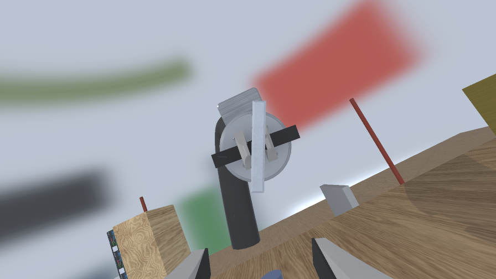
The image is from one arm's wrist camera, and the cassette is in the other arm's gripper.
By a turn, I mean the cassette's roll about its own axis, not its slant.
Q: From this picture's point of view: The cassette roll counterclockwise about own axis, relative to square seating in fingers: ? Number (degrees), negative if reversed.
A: -21
